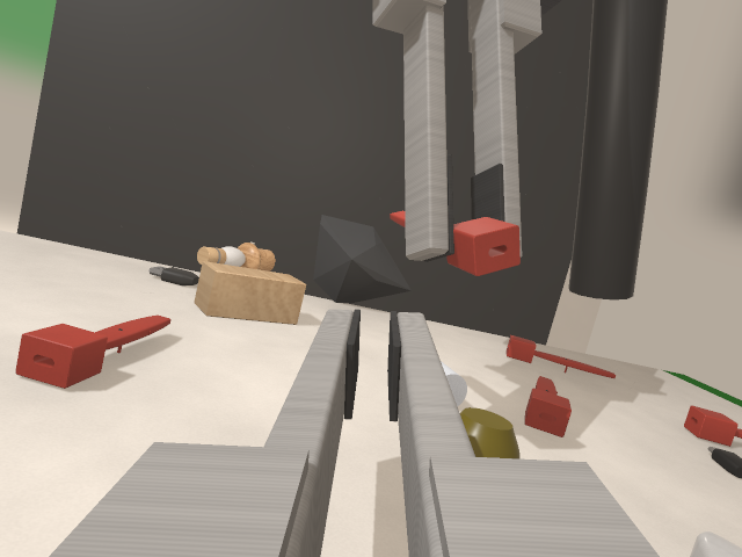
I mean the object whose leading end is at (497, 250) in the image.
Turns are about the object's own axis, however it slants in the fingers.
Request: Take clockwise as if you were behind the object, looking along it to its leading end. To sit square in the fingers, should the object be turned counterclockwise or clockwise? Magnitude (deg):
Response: 18° counterclockwise
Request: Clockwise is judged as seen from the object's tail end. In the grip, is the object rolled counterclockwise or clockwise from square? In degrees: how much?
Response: 18° clockwise
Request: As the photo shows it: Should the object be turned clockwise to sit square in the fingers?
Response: yes
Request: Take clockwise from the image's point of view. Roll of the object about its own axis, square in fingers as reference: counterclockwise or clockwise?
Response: counterclockwise
